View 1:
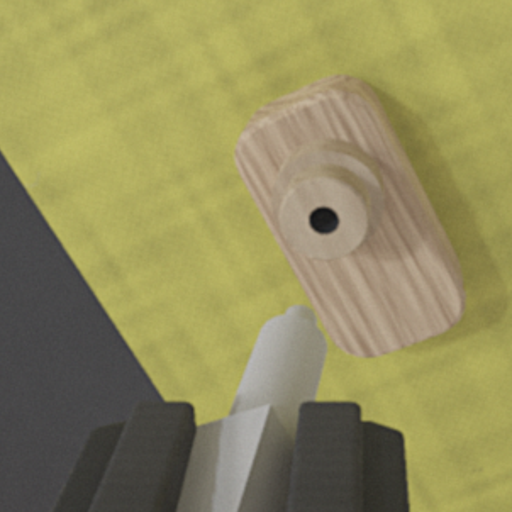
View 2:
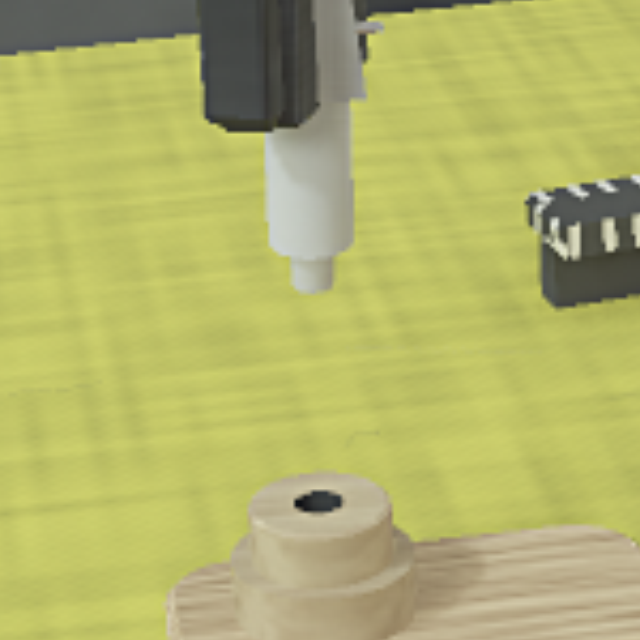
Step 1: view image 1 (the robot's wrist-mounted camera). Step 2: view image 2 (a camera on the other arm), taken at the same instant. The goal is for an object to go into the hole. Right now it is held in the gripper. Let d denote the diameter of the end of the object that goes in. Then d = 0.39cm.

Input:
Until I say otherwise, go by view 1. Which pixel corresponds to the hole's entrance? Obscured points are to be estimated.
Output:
[324, 220]
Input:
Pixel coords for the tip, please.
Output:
[301, 318]
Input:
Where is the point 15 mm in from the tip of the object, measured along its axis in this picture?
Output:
[270, 415]
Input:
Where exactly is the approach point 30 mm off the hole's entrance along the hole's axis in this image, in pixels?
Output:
[298, 349]
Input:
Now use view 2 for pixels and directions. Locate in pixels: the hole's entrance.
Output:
[319, 502]
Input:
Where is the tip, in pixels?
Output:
[313, 283]
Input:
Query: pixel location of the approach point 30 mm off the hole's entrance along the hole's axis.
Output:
[299, 206]
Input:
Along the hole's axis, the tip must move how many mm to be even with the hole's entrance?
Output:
22.7 mm
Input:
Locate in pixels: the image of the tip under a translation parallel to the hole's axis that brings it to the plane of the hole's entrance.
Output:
[327, 506]
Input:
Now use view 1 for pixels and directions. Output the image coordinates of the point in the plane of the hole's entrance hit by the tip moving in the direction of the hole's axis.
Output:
[319, 227]
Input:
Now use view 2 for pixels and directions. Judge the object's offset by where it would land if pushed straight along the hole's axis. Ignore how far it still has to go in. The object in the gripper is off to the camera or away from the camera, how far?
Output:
To the camera, 1.0 mm.
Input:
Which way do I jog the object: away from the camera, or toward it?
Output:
away
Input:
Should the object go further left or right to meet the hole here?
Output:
left
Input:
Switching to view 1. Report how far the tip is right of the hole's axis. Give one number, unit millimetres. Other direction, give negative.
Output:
-0.5
